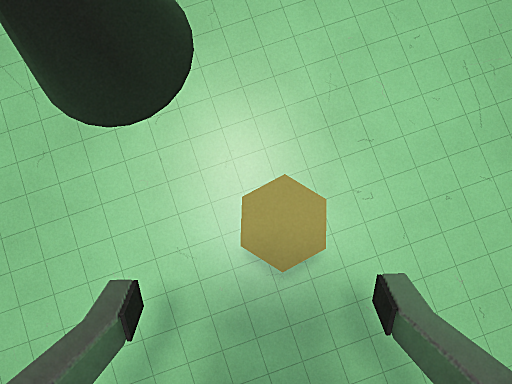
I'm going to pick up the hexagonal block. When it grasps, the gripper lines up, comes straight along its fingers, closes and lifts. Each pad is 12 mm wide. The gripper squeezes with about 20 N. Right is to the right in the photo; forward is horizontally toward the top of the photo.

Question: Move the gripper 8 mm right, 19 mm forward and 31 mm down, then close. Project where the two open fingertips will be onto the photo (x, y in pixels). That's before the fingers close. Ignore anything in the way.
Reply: (185, 235) and (367, 231)

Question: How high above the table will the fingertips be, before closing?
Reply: 18 mm

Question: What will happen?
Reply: It's held firmly, and lifts cleanly.

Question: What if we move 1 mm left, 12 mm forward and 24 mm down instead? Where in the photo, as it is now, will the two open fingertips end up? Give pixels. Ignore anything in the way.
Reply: (158, 252) and (349, 248)

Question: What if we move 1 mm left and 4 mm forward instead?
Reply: (139, 282) and (371, 276)
